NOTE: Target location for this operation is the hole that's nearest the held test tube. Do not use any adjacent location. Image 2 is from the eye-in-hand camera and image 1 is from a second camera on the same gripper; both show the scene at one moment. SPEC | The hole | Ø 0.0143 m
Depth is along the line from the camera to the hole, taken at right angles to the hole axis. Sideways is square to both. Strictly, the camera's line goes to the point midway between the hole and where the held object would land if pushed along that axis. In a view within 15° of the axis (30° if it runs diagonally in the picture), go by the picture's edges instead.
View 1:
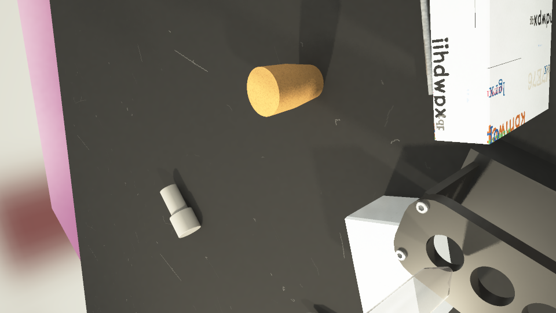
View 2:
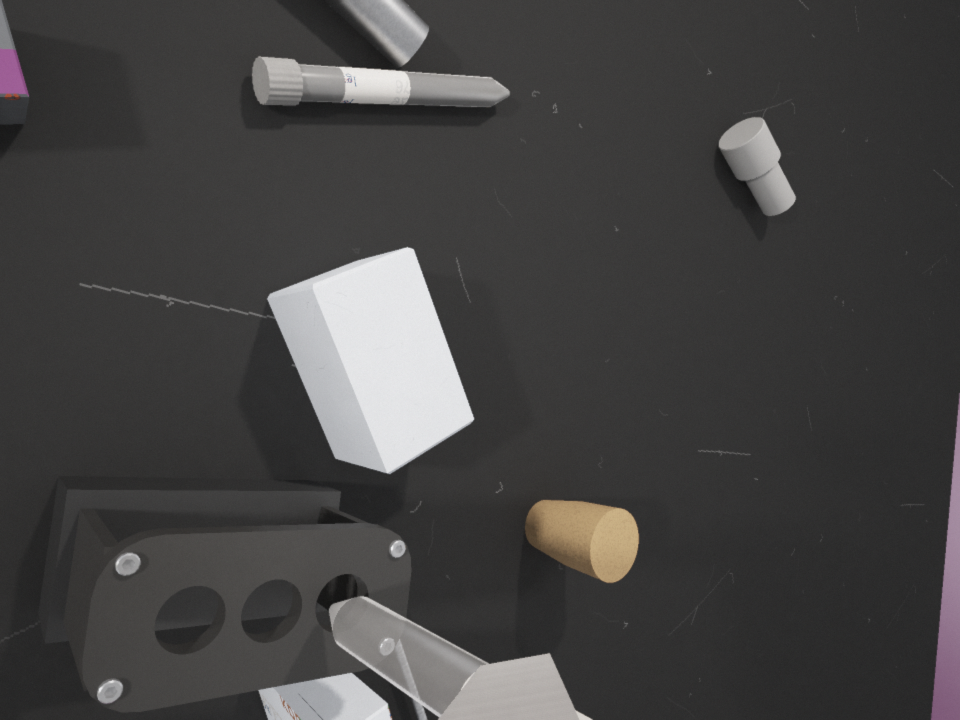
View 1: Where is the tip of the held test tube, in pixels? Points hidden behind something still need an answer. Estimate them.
[448, 270]
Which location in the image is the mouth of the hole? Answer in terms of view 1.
[444, 253]
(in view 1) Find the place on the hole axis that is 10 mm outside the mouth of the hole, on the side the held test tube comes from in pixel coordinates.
[430, 265]
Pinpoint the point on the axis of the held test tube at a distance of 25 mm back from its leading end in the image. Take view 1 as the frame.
[407, 305]
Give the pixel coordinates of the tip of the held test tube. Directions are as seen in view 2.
[334, 609]
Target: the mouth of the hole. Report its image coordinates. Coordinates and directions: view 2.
[342, 603]
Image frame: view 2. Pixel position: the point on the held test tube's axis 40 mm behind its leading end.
[434, 671]
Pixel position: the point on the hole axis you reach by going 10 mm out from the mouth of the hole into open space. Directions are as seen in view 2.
[361, 616]
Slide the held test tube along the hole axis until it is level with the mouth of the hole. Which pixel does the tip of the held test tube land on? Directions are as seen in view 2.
[324, 602]
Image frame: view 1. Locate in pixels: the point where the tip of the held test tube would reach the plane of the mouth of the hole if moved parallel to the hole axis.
[456, 263]
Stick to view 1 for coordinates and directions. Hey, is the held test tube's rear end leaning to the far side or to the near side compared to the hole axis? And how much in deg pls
far side, 1°
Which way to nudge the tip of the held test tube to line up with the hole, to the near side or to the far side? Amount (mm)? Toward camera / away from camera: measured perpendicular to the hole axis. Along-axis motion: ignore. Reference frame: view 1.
far side, 0.5 mm
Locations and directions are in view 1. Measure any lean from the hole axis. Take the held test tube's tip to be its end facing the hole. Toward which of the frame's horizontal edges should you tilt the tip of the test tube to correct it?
Toward the top edge
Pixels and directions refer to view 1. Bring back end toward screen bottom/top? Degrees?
Toward screen bottom, 2°
